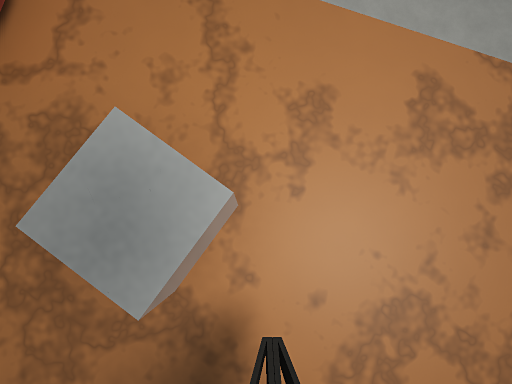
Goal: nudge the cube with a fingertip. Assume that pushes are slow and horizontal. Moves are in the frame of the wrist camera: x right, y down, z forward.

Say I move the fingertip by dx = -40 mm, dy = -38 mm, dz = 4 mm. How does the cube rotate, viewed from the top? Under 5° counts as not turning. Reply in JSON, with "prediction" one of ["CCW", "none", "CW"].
{"prediction": "none"}

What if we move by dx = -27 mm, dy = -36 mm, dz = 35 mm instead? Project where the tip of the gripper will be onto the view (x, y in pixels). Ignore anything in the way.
(213, 237)
